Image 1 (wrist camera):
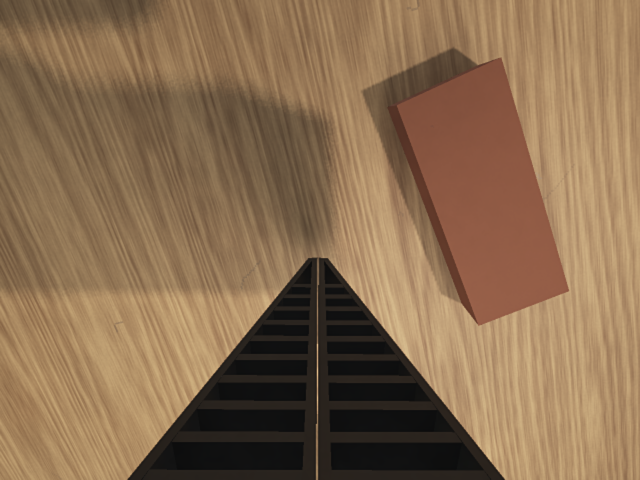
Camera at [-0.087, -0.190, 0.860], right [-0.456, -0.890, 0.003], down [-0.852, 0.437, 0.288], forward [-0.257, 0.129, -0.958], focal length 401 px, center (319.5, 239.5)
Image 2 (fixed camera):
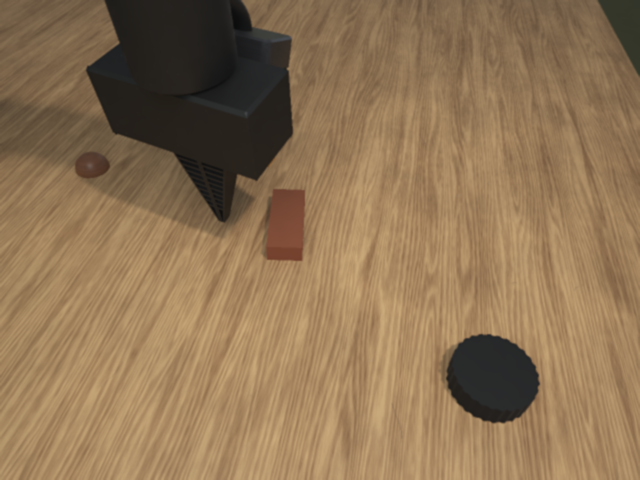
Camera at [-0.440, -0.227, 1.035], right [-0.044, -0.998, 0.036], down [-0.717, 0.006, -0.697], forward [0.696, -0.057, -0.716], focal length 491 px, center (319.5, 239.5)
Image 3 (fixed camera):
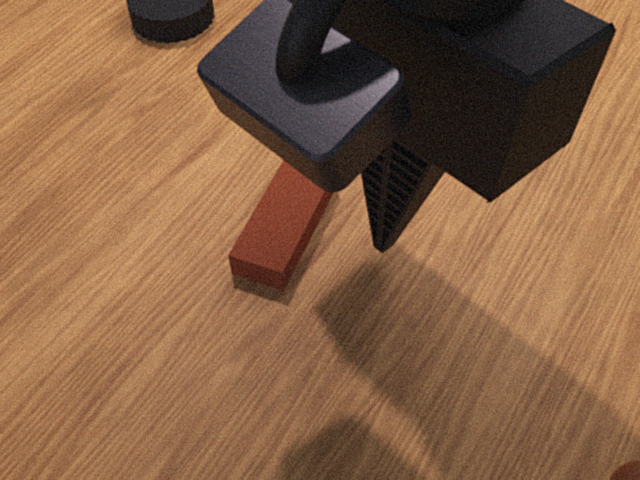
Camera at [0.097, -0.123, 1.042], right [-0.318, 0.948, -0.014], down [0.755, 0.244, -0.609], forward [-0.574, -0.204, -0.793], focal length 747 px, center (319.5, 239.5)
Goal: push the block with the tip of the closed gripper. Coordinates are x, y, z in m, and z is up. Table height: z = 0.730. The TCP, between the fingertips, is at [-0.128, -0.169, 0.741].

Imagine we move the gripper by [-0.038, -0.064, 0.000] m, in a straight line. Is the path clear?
No.
